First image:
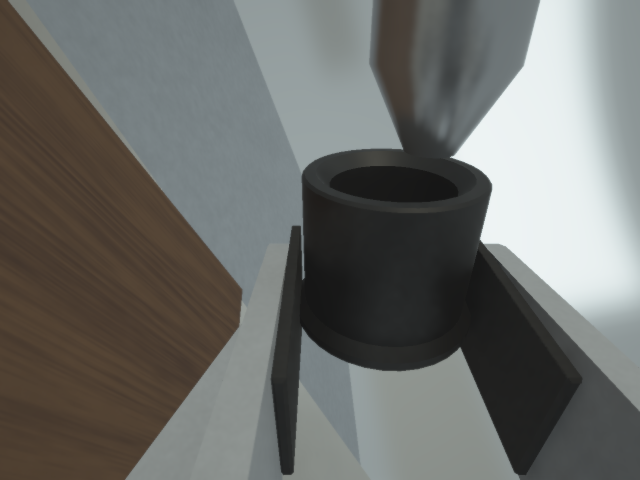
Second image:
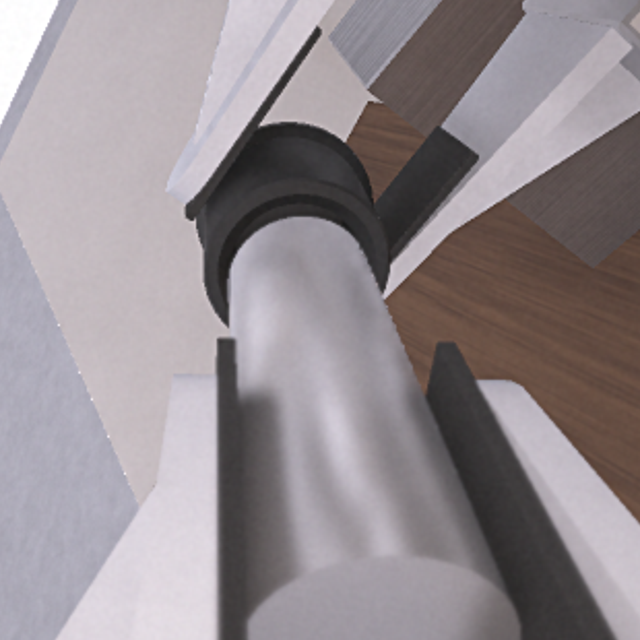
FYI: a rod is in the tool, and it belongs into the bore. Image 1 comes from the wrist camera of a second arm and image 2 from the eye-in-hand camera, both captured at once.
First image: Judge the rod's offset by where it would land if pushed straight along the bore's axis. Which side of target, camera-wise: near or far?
Near.
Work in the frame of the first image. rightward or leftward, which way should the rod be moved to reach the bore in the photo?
leftward
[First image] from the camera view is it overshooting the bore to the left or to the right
to the right
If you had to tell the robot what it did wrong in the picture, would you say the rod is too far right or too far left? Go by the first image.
I'd say it's too far right.
